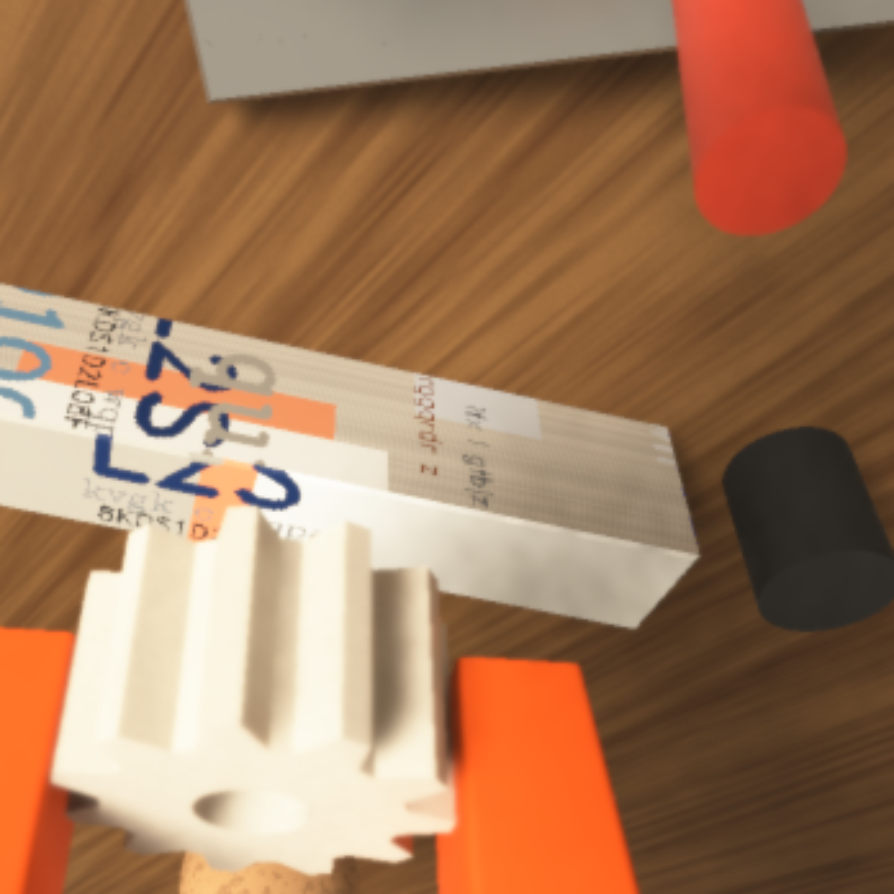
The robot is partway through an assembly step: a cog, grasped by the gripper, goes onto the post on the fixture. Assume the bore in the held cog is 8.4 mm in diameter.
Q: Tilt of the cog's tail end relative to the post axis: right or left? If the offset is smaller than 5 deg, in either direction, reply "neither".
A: Right
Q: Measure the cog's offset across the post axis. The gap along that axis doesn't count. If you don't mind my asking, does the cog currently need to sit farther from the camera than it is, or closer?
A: closer
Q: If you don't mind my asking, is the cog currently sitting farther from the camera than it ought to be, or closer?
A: farther
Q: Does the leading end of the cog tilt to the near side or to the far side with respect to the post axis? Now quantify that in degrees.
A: Near side, 5 deg
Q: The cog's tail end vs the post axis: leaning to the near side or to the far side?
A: Far side
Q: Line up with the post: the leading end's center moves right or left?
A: Right
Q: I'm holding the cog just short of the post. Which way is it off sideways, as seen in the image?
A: Left.
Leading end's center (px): (265, 618)
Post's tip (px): (768, 174)
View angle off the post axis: 31 deg
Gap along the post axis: 8.1 mm
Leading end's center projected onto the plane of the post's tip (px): (284, 541)
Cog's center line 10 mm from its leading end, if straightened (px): (238, 727)
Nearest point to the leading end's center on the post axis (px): (787, 266)
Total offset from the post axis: 42.3 mm
